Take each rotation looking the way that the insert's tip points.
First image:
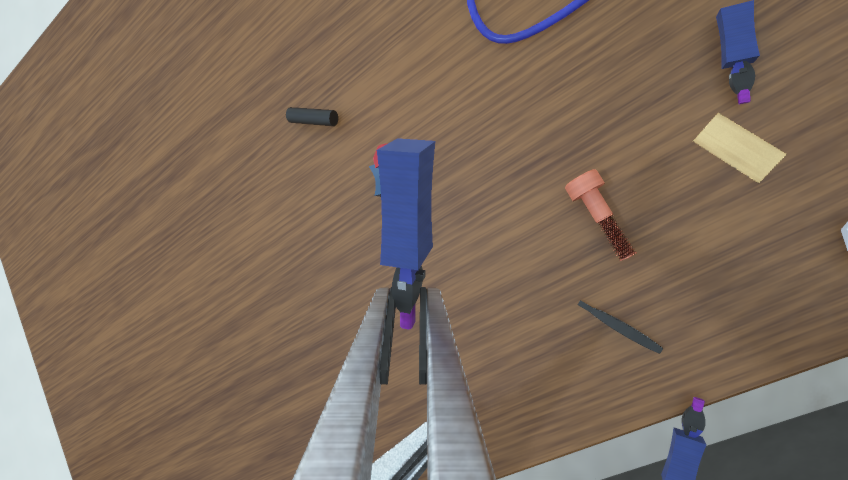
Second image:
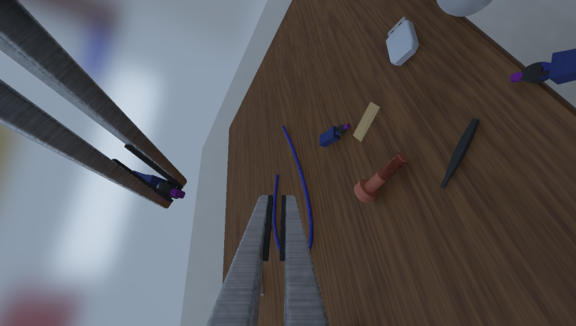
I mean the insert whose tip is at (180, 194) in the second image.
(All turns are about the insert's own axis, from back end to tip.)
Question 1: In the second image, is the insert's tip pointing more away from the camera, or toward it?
Toward
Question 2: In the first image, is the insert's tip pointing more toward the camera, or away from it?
Away
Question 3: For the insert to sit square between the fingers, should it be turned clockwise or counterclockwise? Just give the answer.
Counterclockwise
